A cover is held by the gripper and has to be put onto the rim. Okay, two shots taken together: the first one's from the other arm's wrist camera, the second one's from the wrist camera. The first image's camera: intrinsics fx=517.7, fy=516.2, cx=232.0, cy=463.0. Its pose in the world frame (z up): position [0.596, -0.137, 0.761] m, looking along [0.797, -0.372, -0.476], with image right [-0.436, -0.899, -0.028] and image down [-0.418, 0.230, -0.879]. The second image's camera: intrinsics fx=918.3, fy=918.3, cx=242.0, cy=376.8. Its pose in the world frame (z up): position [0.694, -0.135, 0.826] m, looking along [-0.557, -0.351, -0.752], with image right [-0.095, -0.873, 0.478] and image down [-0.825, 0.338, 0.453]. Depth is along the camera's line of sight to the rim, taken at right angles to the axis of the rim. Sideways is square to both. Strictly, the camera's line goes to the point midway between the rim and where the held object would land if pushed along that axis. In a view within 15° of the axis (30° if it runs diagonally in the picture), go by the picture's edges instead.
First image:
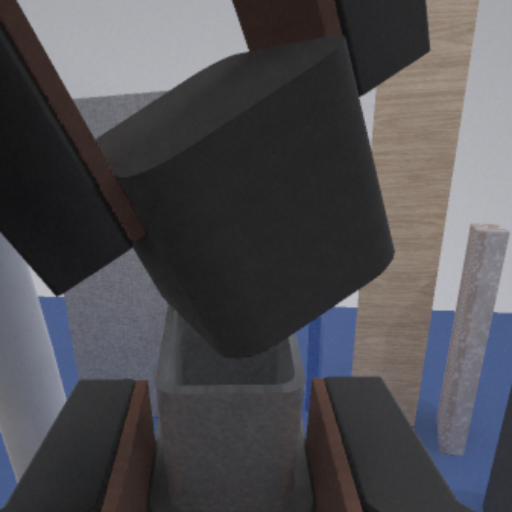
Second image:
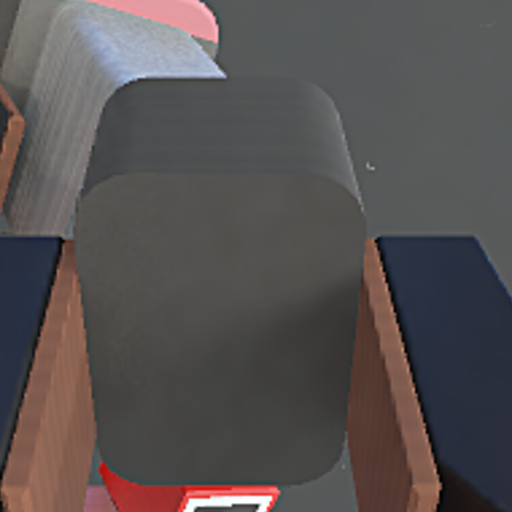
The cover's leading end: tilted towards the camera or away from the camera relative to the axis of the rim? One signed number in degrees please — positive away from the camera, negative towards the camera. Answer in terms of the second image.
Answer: 17.5
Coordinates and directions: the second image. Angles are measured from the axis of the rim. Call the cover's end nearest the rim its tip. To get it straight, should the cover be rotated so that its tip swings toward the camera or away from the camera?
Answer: Toward the camera
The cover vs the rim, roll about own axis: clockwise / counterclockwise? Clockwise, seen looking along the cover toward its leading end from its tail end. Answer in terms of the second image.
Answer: Counterclockwise
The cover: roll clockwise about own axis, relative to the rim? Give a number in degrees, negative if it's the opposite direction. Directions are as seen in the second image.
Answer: -23.5
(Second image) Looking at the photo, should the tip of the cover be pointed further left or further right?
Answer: It should be pointed further left.
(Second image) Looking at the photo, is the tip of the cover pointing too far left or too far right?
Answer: It's pointing too far right.
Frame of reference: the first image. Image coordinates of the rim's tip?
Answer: (229, 333)
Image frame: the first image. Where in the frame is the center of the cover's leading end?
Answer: (260, 274)
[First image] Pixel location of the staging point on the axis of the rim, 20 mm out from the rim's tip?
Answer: (227, 155)
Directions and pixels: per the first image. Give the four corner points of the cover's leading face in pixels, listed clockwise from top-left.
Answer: (153, 289), (277, 207), (415, 253), (237, 373)
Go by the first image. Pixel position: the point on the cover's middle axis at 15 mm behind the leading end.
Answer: (206, 149)
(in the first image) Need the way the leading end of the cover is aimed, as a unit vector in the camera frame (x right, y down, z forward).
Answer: [0.41, 0.64, 0.65]
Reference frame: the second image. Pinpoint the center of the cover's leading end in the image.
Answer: (220, 233)
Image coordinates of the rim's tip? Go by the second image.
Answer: (152, 216)
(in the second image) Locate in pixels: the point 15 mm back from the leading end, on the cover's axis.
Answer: (220, 320)
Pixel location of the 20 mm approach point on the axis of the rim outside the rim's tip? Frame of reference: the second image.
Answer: (230, 342)
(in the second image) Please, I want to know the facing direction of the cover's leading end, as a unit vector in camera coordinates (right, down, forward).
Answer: [-0.02, -0.62, 0.79]
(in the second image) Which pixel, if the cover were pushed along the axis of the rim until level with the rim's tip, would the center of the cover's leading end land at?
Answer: (195, 198)
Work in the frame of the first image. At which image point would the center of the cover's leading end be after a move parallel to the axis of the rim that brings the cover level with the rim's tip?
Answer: (259, 322)
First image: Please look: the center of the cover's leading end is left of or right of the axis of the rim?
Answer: Right
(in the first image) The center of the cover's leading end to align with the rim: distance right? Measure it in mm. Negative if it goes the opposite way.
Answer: -3.9
